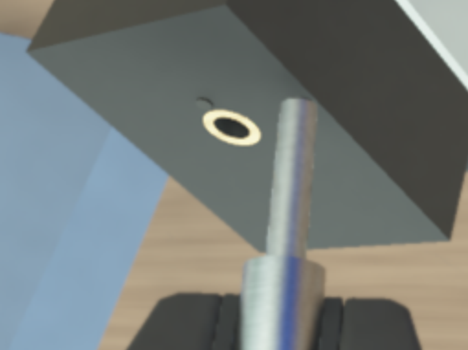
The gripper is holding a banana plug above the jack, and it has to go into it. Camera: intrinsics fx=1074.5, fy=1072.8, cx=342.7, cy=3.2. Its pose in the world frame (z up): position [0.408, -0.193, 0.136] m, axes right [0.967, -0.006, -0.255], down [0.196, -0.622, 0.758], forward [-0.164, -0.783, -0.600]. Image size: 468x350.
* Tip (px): (299, 101)
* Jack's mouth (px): (231, 127)
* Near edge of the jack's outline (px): (234, 118)
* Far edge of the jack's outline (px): (228, 136)
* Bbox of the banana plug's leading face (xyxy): [286, 95, 312, 107]
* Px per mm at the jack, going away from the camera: 4.2
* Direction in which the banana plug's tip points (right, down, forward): [0.06, -0.86, 0.51]
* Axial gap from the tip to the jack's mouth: 1.7 mm
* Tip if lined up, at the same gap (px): (227, 140)
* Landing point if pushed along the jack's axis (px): (304, 88)
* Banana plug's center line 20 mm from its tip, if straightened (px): (240, 273)
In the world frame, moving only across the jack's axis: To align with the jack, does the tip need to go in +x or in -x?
-x
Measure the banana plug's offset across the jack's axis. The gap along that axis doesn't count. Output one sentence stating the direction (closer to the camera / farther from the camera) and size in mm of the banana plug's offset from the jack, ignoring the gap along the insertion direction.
The banana plug is 13.5 mm closer to the camera.
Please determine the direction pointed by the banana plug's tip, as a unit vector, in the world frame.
[-0.20, 0.13, -0.97]
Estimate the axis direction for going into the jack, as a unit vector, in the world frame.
[0.00, 0.00, -1.00]
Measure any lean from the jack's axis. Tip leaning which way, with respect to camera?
Toward the camera.
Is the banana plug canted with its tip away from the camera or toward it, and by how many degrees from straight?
Tip toward the camera, 5°
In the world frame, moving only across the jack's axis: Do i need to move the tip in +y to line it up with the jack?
No
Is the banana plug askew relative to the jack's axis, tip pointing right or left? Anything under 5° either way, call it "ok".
Left
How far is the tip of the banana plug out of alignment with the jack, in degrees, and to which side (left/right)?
13 degrees, left
